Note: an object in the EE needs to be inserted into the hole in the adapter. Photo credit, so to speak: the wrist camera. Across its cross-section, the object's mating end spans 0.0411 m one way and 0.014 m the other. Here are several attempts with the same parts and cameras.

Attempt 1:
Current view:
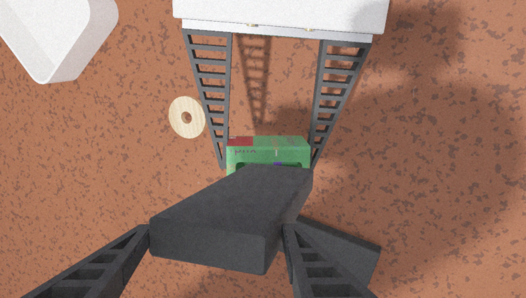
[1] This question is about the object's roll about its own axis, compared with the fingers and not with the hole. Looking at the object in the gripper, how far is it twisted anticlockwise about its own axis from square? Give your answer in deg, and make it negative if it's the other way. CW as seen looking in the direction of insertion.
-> -2
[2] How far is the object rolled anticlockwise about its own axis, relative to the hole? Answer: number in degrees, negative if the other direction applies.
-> -2
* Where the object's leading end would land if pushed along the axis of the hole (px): [279, 173]

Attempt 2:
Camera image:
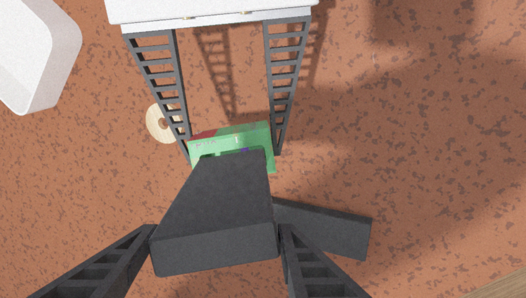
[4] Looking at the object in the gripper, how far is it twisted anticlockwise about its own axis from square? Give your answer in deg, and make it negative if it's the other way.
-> 10
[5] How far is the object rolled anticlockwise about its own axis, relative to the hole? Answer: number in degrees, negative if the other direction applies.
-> 0
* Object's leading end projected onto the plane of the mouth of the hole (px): [233, 161]

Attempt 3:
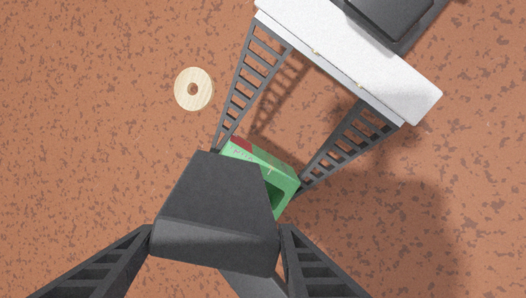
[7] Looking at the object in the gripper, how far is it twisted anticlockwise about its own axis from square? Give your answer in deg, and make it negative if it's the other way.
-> -14
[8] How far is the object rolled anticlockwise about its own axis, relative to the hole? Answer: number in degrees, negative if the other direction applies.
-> 17
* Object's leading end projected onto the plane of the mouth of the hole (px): [225, 166]

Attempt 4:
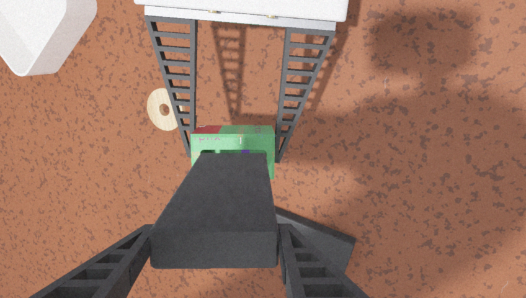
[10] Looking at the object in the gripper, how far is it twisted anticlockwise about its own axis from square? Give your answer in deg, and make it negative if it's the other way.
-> 0
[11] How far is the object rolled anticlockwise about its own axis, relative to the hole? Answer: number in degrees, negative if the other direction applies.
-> 0
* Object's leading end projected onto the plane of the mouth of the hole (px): [233, 161]

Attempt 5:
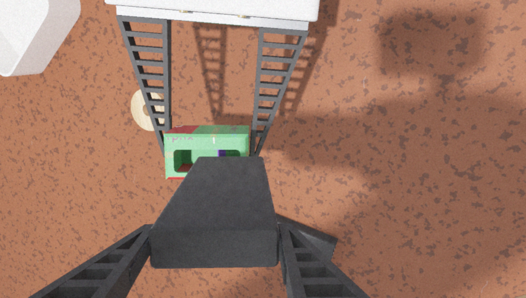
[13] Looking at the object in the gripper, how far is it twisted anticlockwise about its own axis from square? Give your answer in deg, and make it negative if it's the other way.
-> 0
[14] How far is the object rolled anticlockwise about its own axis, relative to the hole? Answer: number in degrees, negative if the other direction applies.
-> 0
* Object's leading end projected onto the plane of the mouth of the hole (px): [231, 164]

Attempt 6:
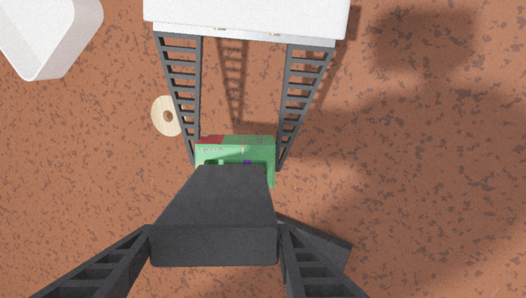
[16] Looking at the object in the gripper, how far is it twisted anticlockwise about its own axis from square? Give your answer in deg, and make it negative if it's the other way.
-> 0
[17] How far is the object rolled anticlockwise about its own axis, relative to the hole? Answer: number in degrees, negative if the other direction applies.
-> 1
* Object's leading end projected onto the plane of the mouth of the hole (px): [232, 169]

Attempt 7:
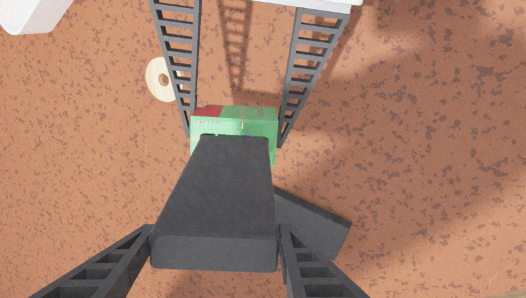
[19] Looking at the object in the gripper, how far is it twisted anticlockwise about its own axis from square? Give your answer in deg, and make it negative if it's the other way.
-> -3
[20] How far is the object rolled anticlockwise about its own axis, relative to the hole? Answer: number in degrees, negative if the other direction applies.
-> 0
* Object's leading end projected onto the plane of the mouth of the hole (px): [234, 146]

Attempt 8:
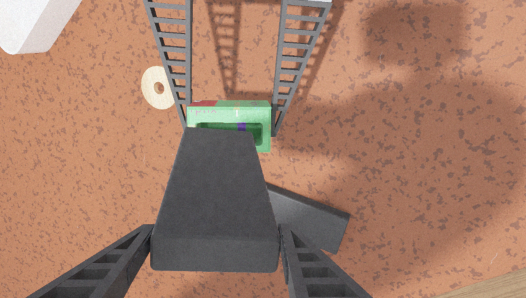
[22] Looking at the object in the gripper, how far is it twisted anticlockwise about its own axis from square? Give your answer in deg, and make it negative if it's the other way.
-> -6
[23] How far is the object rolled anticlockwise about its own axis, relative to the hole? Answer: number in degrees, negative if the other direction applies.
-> -6
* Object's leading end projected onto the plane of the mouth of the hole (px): [219, 135]
